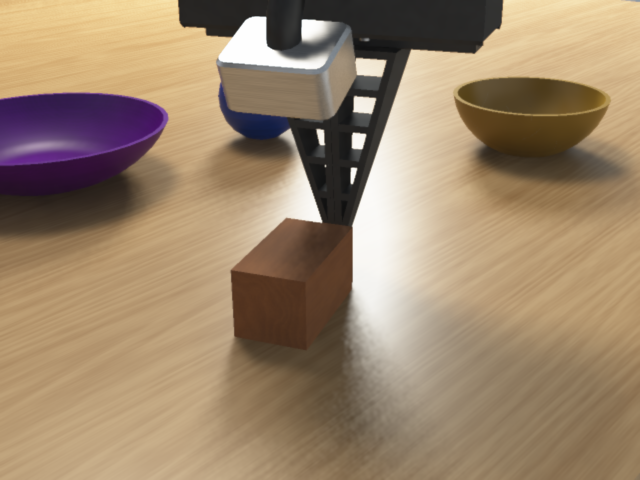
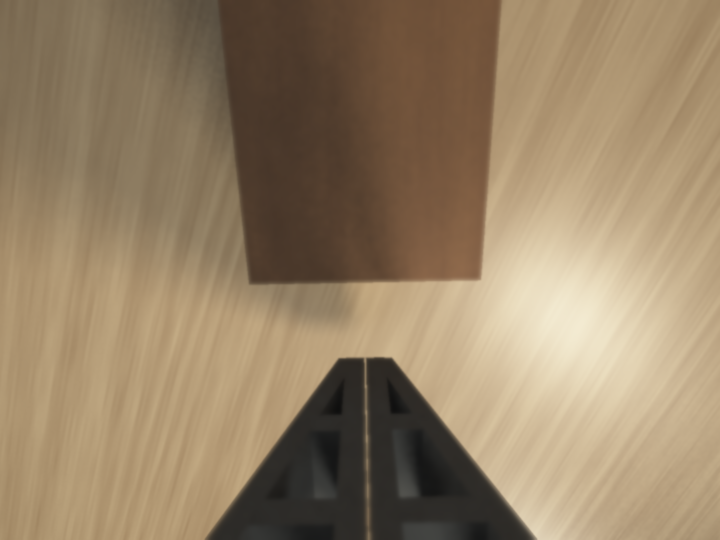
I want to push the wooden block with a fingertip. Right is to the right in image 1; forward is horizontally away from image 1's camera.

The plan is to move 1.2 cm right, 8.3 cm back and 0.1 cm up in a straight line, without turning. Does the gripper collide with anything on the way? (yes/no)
yes
